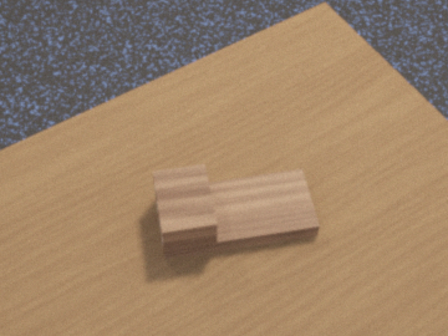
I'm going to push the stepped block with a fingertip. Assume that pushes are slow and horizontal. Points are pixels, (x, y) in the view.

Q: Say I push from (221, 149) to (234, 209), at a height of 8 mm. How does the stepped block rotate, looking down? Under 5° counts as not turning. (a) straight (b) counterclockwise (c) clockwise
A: c

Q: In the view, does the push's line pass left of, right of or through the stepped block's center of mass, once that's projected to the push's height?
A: Right of it
